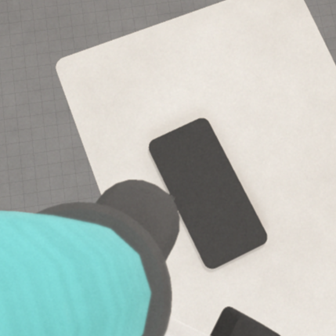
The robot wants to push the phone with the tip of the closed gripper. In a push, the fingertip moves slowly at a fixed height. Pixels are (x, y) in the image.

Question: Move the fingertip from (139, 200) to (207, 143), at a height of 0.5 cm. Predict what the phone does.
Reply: It slides, and turns clockwise by about 45° (seen from above).
